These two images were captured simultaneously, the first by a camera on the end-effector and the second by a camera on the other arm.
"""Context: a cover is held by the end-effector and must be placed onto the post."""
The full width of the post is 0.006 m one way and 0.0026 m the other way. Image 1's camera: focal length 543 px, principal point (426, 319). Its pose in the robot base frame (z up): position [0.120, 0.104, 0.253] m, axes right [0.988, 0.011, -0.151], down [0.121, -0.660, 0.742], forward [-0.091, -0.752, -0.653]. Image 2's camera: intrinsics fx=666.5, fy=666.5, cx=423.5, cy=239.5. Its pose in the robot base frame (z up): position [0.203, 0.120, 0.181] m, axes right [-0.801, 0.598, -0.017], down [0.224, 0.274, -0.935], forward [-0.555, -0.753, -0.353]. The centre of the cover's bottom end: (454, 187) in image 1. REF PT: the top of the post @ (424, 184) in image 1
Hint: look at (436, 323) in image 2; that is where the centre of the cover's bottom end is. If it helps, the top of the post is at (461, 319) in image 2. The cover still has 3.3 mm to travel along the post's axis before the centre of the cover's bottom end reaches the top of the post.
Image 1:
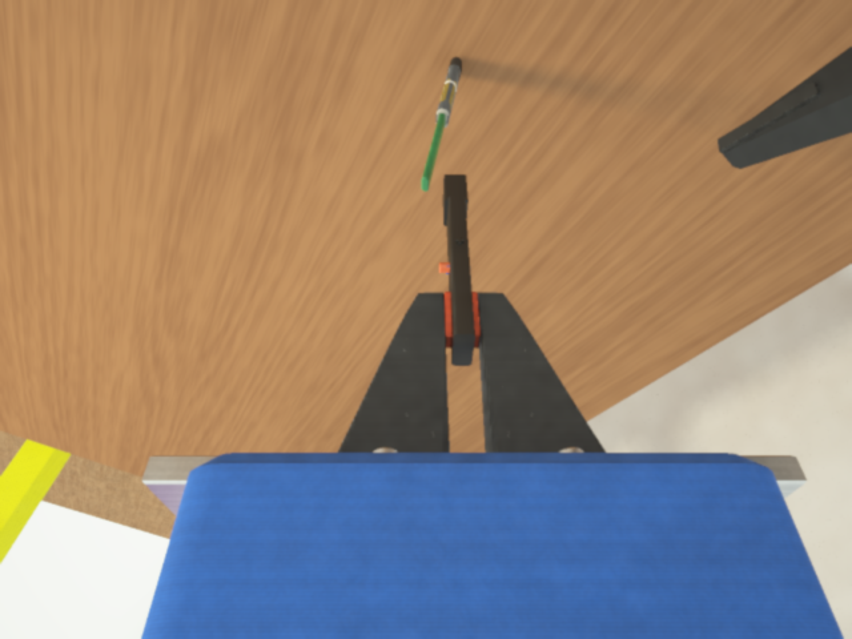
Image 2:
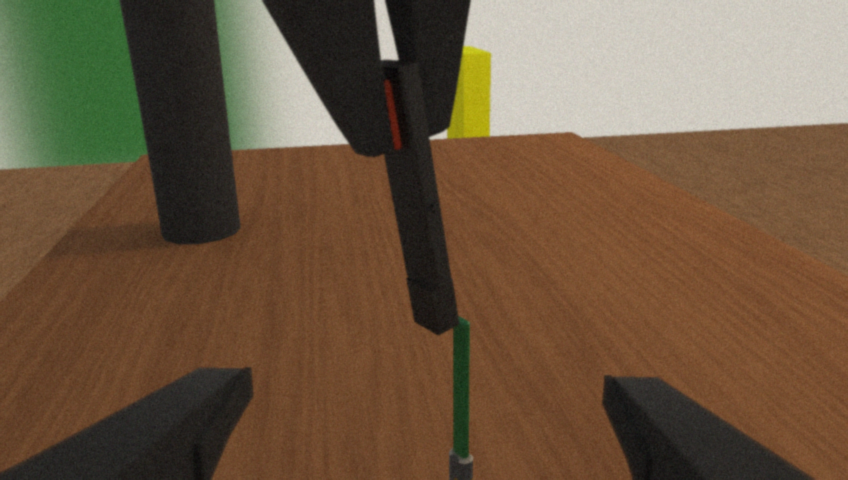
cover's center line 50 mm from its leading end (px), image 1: (460, 297)
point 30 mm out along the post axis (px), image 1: (410, 240)
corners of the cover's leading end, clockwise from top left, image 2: (413, 322), (435, 310), (460, 324), (438, 336)
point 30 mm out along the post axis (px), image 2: (461, 217)
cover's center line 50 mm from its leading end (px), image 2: (405, 142)
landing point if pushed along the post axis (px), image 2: (436, 334)
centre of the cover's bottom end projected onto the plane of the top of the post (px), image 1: (455, 181)
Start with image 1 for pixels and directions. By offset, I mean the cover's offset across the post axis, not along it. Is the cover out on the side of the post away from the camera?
No
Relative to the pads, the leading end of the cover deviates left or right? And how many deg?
0 deg
